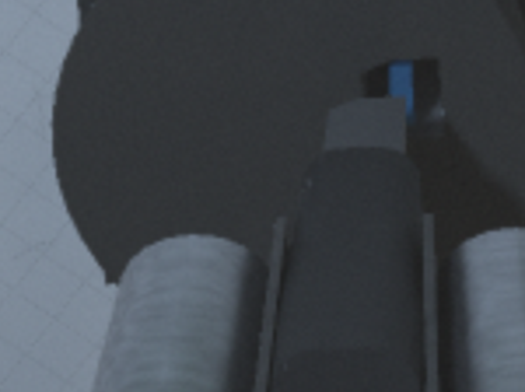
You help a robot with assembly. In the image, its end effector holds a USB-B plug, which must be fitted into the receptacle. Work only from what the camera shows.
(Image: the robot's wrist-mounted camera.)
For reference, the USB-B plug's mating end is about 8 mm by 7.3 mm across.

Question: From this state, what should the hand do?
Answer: Swing the USB-B plug's back end 4° to the far side, pivoting on its tip. Move the USB-B plug 3.2 mm right. Then guide it straight in.
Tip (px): x=368, y=136
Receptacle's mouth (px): x=401, y=99
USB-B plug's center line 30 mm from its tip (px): x=351, y=354
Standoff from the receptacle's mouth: 7.0 mm
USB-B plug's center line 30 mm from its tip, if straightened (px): x=353, y=381
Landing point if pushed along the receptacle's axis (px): x=370, y=96
